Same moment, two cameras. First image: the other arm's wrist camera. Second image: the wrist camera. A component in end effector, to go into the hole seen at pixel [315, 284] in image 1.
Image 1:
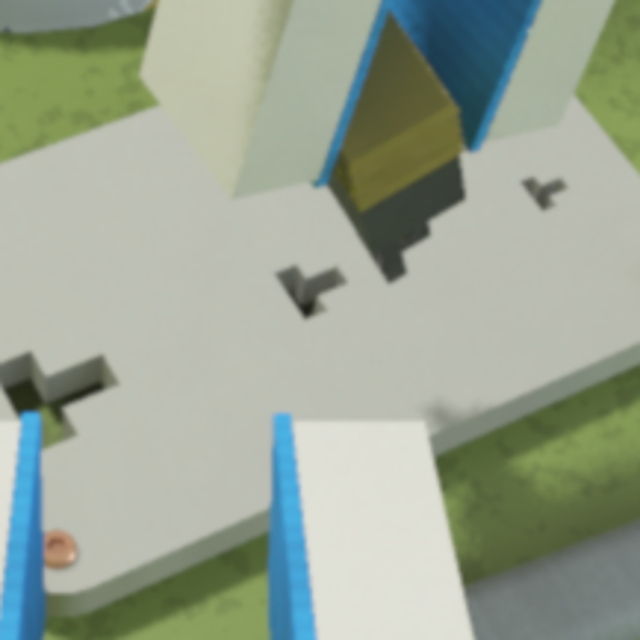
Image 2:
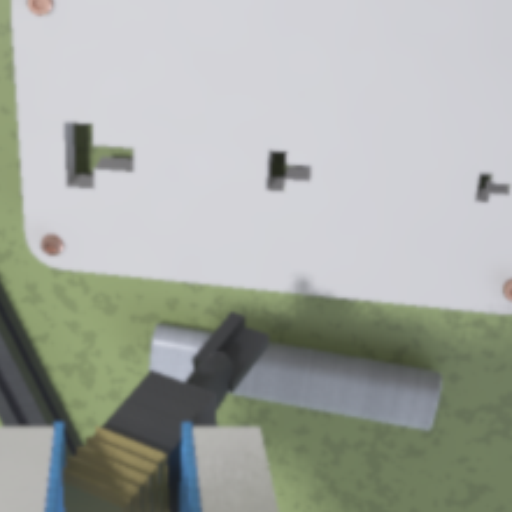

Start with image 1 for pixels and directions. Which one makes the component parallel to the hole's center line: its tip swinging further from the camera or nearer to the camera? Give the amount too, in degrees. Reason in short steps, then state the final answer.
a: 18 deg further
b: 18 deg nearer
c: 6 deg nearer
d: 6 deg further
Tip at (399, 244)
30 mm back along its center line: (374, 138)
If it were straight, that would be at (444, 62)
The difference has a component of 76.1 px nearer to the camera
At about 8.01 px/mm, that's 76.1 / 8.01 = 9.5 mm
Its tail end leans asin(9.5 / 30) = 18° that way, so its tip points further from the camera
Answer: b
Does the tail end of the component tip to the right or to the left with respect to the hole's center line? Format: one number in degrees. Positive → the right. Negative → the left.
-9
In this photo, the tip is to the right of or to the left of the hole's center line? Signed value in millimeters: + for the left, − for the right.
-8.3
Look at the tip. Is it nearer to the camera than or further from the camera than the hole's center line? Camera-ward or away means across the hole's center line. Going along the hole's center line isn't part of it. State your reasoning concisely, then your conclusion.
Image 1: tip at (399, 244), hole at (315, 284)
Image 2: tip at (250, 333), hole at (288, 172)
Let g be the gap along the axis, d the offset away from image 1's camera, and s the offset to the right in image 1
s ≈ 8.3 mm
In image 1 it looks 6.0 mm out along the axis: 0.58 g + 0.82 d - 0.02 s = 6.0
In image 2 it looks 26.2 mm out along the axis: 0.39 g - 0.77 d + 0.5 s = 26.2
Solving: g = 29.8 mm, d = -13.5 mm
Answer: nearer
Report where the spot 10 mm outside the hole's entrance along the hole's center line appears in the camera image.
(325, 237)
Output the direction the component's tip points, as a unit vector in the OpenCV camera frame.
[0.19, 0.38, 0.91]
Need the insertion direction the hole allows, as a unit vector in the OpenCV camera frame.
[-0.05, 0.62, 0.78]
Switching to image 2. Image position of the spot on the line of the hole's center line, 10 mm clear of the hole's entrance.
(283, 195)
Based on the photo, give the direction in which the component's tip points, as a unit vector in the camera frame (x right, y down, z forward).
[0.53, -0.53, 0.66]
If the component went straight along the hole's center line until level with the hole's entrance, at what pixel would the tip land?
(269, 249)
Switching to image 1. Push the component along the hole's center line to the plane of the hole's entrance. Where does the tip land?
(364, 390)
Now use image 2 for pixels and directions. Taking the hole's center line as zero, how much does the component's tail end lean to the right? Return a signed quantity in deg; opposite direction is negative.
-18
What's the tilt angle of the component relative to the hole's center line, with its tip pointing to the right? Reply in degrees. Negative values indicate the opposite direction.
+18
